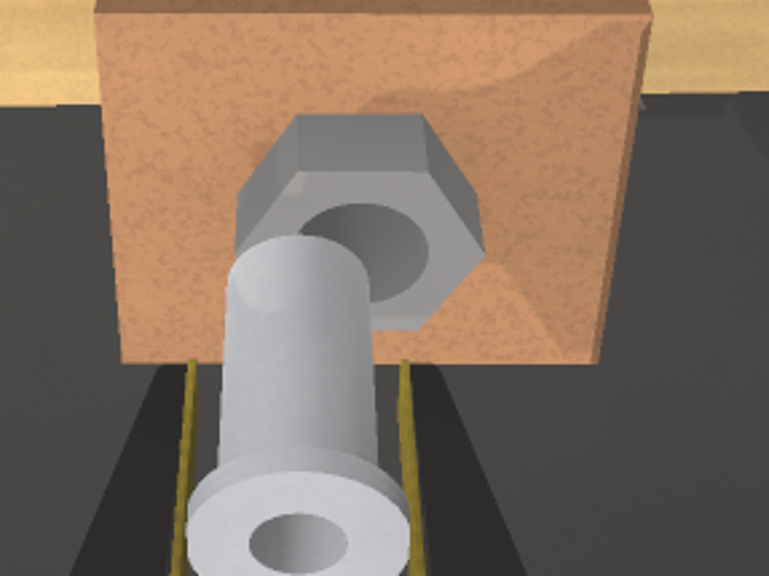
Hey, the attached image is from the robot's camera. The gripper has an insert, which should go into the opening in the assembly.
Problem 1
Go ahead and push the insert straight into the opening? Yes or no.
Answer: No. Shift the insert 5.3 mm right and 8.8 mm farther from the camera. Then slide it straight in.
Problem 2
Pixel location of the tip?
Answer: (298, 286)
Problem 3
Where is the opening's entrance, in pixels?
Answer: (359, 254)
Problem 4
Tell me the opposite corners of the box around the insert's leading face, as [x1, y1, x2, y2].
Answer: [227, 235, 368, 334]
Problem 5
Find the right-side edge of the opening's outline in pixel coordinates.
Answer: (428, 253)
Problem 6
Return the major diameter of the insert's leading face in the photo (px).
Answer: 141 px
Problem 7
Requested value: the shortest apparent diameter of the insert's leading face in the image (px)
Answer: 100 px
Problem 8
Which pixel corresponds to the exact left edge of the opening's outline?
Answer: (291, 256)
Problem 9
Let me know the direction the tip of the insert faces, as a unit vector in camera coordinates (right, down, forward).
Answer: [0.00, -0.56, 0.83]
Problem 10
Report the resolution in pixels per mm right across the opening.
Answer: 11.1
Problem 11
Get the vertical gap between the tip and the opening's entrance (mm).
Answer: 12.5 mm
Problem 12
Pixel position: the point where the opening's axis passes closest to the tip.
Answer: (364, 360)
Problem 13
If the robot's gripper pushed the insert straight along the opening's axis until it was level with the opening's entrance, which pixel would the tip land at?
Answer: (298, 182)
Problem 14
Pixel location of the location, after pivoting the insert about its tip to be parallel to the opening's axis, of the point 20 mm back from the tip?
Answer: (298, 495)
